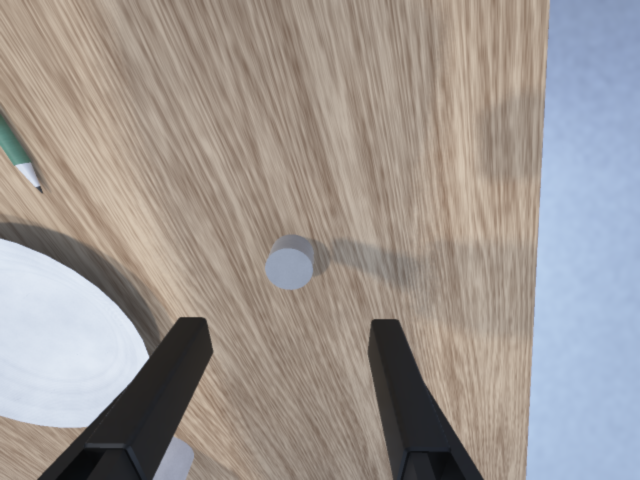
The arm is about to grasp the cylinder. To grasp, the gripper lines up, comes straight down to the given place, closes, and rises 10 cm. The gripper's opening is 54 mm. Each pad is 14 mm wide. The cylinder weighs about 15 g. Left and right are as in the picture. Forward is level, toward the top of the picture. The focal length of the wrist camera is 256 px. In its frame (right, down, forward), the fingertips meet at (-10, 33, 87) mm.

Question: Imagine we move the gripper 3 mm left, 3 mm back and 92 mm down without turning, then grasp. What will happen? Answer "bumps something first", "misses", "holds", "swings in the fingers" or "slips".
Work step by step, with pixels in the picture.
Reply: Open fingertips: (261, 236) and (341, 237)
Their height above the table: 7 mm
Way in: clear.
The fingers overlap it by 16 mm from their tips.
They meet a corner or a slope.
That's too steep for friction to hold.
Answer: slips
